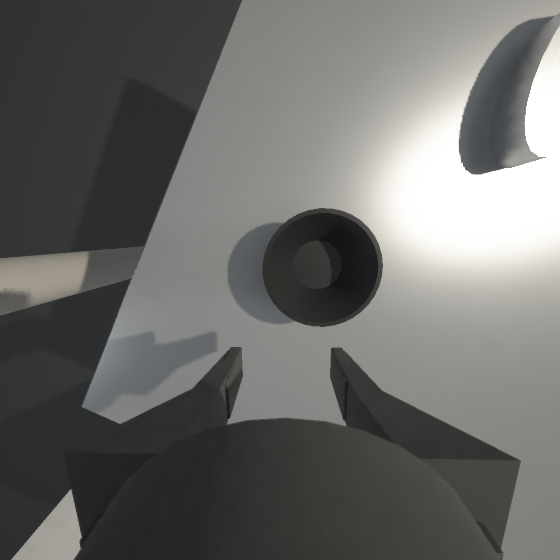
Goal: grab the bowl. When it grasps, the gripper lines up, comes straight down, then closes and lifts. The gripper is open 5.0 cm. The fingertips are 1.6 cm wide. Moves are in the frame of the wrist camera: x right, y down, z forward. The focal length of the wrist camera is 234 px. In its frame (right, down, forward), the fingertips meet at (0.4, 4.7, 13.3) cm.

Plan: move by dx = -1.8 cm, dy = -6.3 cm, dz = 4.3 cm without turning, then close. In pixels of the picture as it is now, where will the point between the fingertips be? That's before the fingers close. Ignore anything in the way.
(260, 258)

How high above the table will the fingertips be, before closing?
4.0 cm

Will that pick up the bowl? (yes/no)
no

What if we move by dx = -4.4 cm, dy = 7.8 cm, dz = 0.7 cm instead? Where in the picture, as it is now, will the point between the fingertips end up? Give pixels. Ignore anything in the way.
(213, 487)

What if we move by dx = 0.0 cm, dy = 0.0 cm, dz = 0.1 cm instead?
(286, 361)

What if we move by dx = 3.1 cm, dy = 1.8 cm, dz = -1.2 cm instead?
(346, 405)

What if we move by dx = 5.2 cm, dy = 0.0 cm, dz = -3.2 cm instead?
(408, 388)

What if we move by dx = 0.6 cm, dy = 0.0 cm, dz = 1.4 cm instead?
(294, 354)

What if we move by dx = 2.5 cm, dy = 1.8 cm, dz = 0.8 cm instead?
(327, 387)

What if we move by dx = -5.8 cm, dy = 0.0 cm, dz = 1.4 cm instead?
(194, 354)

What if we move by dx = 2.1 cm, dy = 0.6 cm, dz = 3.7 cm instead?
(314, 352)
